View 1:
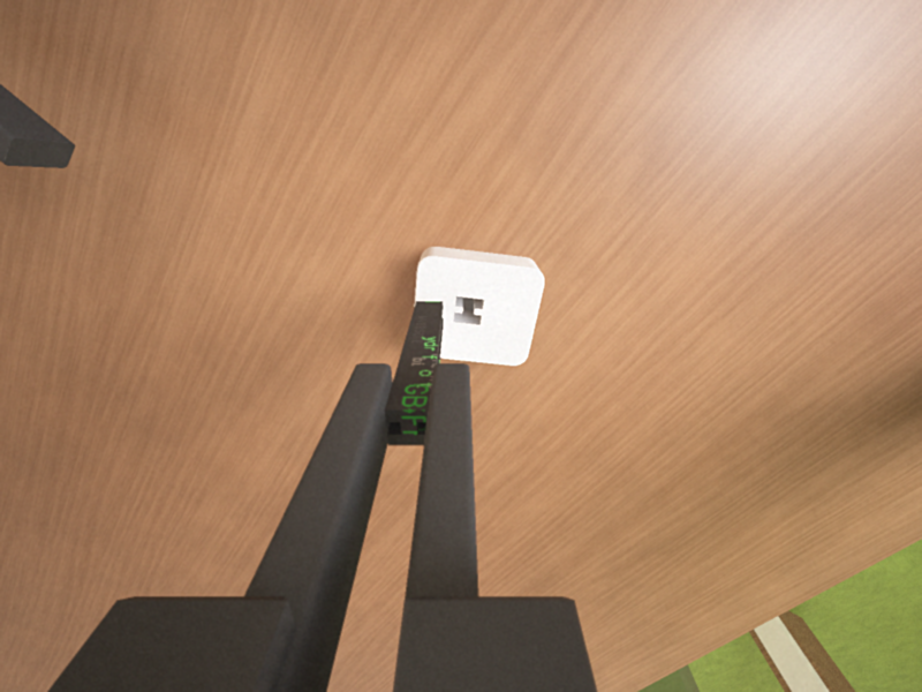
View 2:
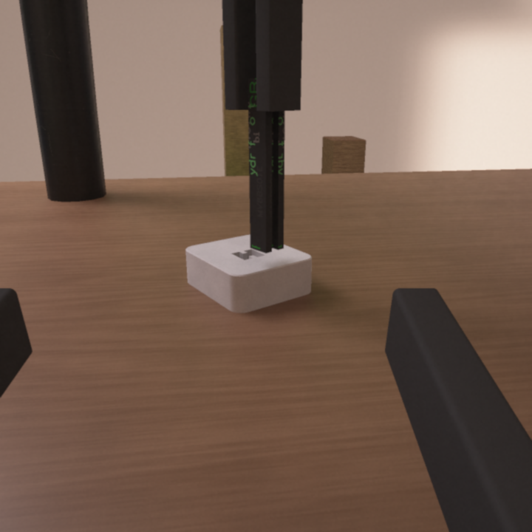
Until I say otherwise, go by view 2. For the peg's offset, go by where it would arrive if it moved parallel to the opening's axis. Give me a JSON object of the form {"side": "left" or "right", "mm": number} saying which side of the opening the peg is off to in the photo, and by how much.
{"side": "right", "mm": 9.8}

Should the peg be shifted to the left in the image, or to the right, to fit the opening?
It should be shifted to the left.

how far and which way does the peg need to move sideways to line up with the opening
9.8 mm left

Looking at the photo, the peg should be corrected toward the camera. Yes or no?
No

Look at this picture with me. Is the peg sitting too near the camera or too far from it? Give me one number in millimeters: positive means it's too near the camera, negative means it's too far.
+14.3 mm

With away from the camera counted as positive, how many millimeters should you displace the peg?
14.3 mm
